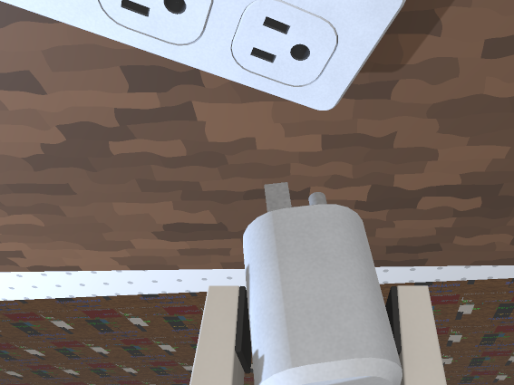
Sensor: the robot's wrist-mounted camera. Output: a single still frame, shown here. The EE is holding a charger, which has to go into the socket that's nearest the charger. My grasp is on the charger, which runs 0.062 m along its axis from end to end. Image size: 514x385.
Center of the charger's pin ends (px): [295, 199]
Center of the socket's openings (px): [284, 46]
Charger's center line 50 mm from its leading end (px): [323, 357]
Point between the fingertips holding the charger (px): [318, 301]
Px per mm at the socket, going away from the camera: 2.5
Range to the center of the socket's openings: 19.5 cm
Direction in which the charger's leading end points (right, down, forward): [-0.15, -0.80, 0.58]
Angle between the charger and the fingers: 12.9°
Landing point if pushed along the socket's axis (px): [300, 38]
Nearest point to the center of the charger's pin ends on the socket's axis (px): [277, 205]

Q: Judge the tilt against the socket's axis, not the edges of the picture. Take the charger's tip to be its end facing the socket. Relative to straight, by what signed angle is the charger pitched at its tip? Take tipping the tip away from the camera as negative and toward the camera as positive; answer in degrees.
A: -10.5°

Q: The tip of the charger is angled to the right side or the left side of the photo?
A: It is angled to the left side.

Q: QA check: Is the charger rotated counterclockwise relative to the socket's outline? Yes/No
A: Yes

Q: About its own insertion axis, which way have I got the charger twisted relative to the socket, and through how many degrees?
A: Counterclockwise, through 24.9 degrees.

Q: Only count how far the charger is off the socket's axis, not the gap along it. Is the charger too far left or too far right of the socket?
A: right

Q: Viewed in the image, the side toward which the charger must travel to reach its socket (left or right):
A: Left

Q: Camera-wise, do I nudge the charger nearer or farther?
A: farther

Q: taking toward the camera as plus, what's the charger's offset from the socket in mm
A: +3 mm
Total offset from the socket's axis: 6 mm
